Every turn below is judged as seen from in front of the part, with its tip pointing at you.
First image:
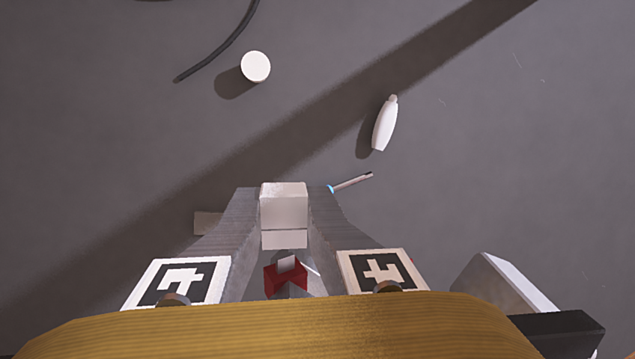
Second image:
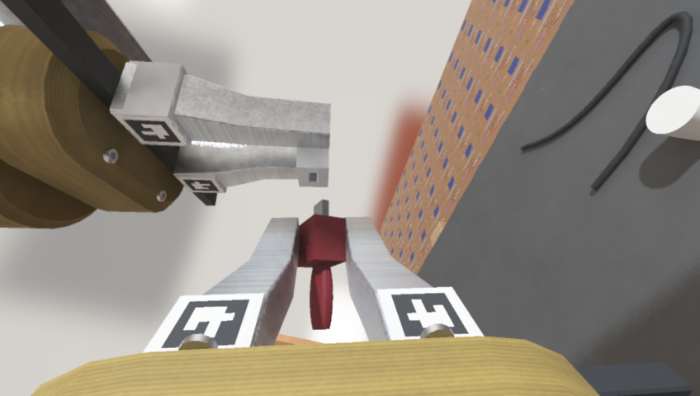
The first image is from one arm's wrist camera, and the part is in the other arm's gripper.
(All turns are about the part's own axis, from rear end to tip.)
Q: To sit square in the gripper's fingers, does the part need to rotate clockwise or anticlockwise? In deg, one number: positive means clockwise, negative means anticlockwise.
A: 24
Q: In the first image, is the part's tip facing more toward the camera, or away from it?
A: toward
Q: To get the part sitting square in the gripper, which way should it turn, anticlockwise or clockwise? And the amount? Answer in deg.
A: 24° clockwise
